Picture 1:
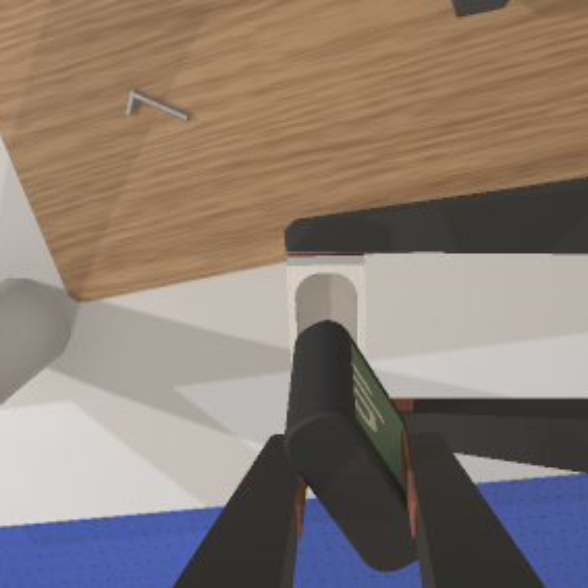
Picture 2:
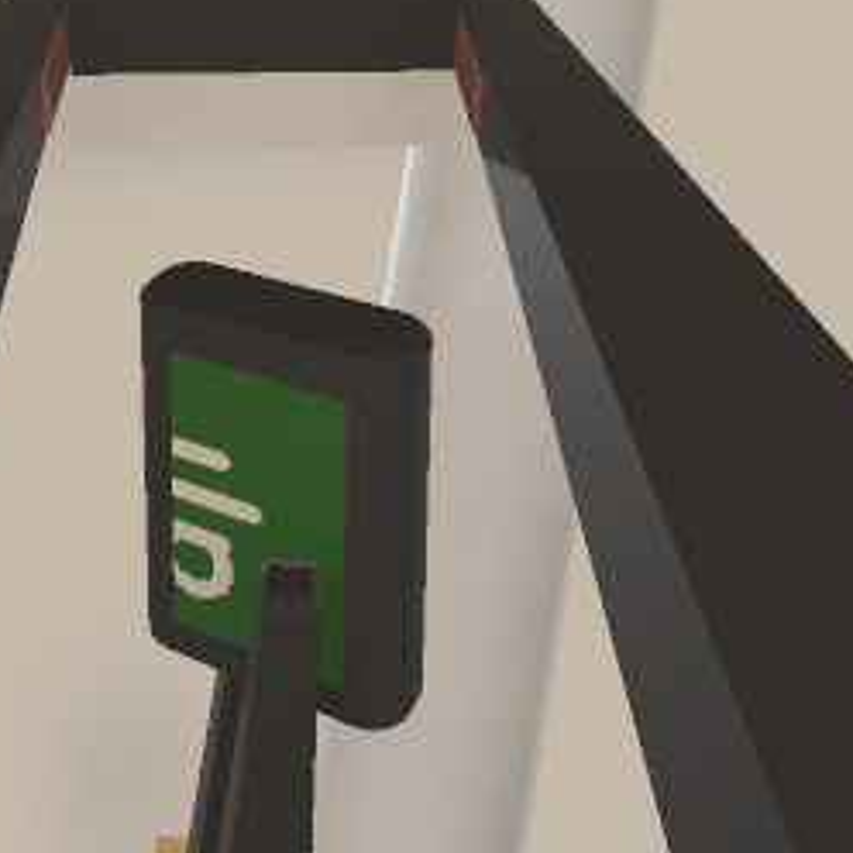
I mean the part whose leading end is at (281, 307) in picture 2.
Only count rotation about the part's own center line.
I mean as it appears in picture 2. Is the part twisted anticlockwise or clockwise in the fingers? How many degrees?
30° clockwise
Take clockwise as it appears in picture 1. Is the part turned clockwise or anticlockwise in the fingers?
anticlockwise
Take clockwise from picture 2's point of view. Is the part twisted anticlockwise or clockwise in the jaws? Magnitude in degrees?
30° clockwise
